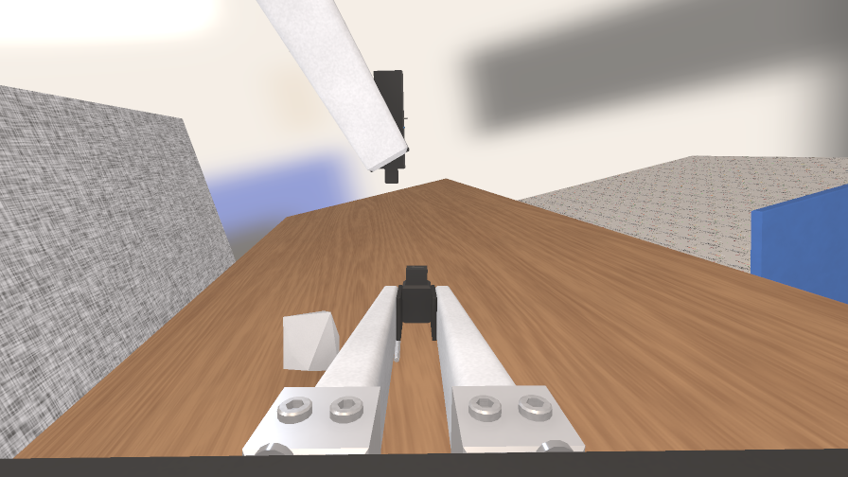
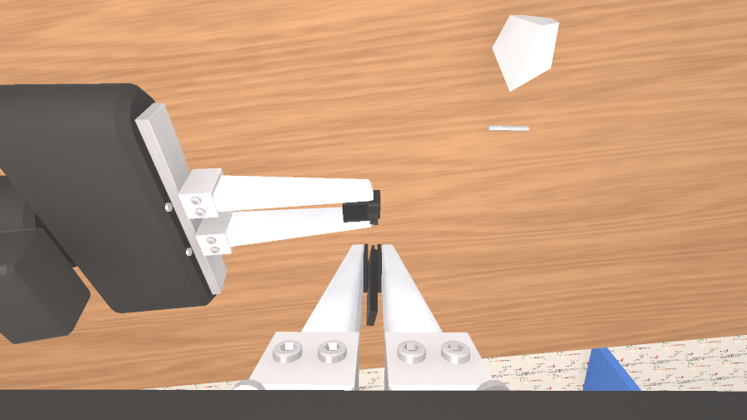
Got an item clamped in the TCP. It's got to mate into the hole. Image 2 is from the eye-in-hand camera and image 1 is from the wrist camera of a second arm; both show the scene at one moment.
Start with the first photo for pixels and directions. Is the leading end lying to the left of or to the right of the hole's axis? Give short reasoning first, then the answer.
Leading end at x=391, y=183, hole at x=416, y=267
Gap along the axis ≈ 35.1 mm
Pushed straight in, it lands at x=392, y=268
Its miss has a component of 24.1 px to the left
Scale that way ≈ 2.4 px/mm
Offset = 24.1 / 2.4 = 10.0 mm
=> left
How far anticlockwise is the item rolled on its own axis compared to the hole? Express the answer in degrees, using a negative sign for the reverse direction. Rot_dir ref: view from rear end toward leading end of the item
-8
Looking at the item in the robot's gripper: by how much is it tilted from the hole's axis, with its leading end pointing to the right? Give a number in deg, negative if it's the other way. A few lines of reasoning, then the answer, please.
Leading end at x=391, y=183
30 mm back along its center line: x=389, y=102
If it were straight, that would be at x=390, y=102
The difference has a component of 1.6 px to the left
At about 2.7 px/mm, that's 1.6 / 2.7 = 0.6 mm
Its rear end leans asin(0.6 / 30) = 1° that way, so its leading end points to the right
=> 1
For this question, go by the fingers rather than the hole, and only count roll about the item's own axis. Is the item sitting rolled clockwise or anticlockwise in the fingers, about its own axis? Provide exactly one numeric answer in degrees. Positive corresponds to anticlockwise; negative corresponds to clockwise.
-9
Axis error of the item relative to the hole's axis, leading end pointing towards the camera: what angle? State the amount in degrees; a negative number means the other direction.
0
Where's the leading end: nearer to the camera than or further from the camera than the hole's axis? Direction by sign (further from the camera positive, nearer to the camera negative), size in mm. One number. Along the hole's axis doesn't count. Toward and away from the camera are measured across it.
-0.8
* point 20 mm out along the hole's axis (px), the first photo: x=417, y=220
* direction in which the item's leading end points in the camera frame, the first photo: [0.01, 0.97, 0.25]
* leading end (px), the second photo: x=372, y=248
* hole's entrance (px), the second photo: x=373, y=219
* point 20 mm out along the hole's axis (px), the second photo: x=374, y=242
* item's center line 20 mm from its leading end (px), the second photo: x=372, y=279
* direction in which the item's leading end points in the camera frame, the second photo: [0.00, -0.60, 0.80]
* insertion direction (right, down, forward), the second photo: [-0.01, -0.62, 0.79]
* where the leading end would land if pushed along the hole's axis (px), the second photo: x=372, y=206
